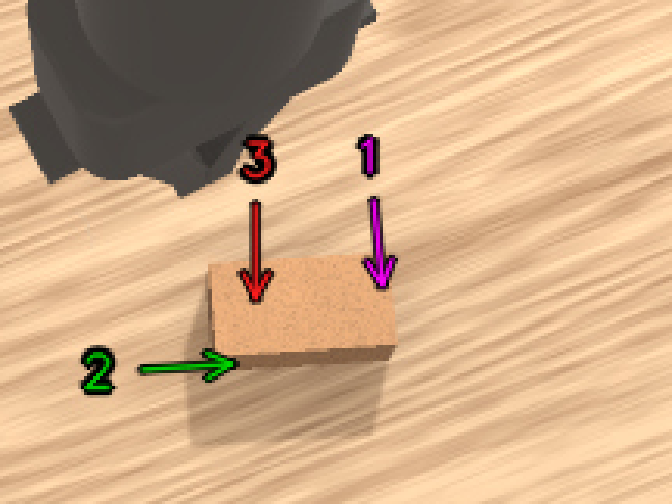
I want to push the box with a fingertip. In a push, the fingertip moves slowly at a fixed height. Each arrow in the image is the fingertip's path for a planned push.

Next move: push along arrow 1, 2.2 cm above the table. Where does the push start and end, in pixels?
From (374, 200) to (382, 285)

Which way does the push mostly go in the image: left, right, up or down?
down

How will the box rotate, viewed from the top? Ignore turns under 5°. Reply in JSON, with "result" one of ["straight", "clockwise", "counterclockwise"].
{"result": "clockwise"}
